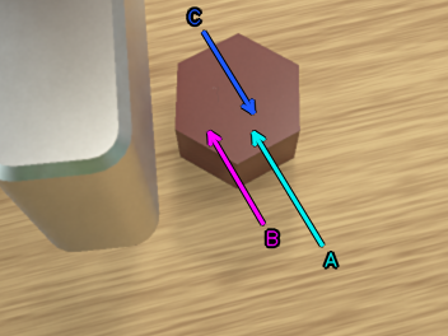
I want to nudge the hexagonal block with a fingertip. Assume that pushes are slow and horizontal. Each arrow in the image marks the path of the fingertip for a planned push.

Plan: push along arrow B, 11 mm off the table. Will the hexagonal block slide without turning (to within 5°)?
No
